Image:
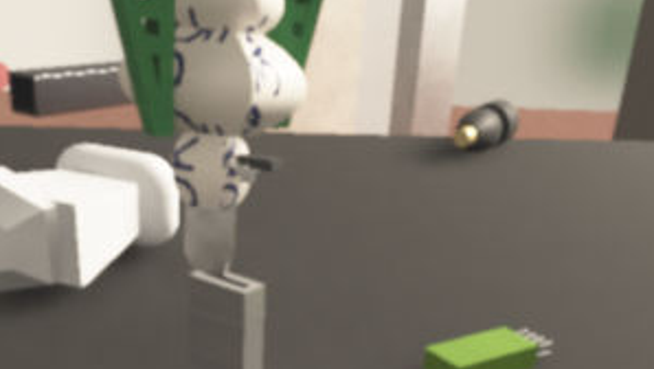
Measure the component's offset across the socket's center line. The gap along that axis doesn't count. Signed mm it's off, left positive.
3.5 mm

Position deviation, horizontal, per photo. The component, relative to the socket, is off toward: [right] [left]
Left

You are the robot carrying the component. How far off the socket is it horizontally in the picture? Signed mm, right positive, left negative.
-3.5 mm

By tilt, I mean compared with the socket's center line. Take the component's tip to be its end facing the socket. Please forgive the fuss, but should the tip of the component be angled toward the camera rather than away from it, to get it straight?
No

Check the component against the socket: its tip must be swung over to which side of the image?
Right

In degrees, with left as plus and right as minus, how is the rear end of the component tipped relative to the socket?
-2°
